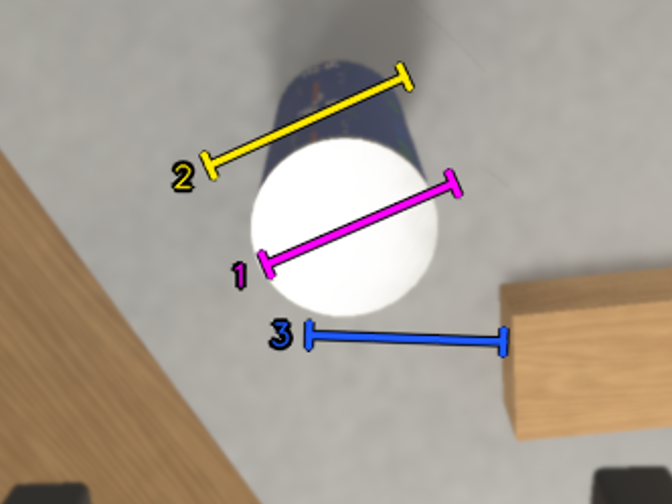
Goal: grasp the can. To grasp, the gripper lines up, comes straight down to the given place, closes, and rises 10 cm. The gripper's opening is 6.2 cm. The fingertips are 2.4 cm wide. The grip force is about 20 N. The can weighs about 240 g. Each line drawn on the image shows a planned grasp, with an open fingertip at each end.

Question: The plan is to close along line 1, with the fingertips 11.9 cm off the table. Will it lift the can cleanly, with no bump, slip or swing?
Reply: Yes.
